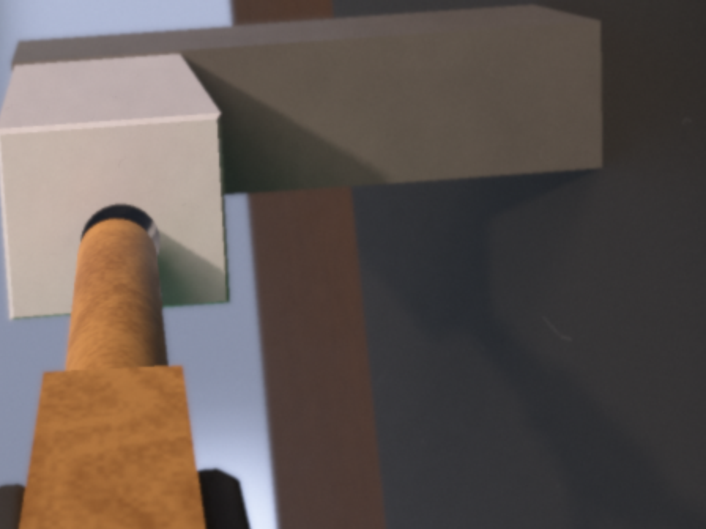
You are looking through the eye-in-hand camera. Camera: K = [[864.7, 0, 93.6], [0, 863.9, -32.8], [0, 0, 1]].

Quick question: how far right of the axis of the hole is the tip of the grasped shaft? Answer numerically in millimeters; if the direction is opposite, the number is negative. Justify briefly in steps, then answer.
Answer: Leading end at (117, 257), hole at (120, 242)
Gap along the axis ≈ 3.8 mm
Pushed straight in, it lands at (116, 249)
Its miss has a component of 5.3 px left
Scale that way ≈ 5.39 px/mm
Offset = 5.3 / 5.39 = 1.0 mm
=> -1.0
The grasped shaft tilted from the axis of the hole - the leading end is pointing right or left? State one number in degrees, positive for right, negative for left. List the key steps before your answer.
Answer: Leading end at (117, 257)
50 mm back along its center line: (117, 429)
If it were straight, that would be at (140, 427)
The difference has a component of 23.1 px left
At about 8.08 px/mm, that's 23.1 / 8.08 = 2.9 mm
Its tail end leans asin(2.9 / 50) = 3° that way, so its leading end points right
=> +3
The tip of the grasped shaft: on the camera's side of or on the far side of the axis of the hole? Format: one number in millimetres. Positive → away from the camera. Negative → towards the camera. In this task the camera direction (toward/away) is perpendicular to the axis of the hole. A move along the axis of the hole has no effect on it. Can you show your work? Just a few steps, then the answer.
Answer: Leading end at (117, 257), hole at (120, 242)
Gap along the axis ≈ 3.8 mm
Pushed straight in, it lands at (116, 249)
Its miss has a component of 5.7 px away from the camera
Scale that way ≈ 5.2 px/mm
Offset = 5.7 / 5.2 = 1.1 mm
=> +1.1
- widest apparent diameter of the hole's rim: 80 px
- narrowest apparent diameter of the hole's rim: 76 px
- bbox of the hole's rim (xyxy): [80, 203, 160, 280]
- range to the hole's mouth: 16.9 cm
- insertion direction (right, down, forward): [-0.03, -0.09, 1.00]
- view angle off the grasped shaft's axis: 24°
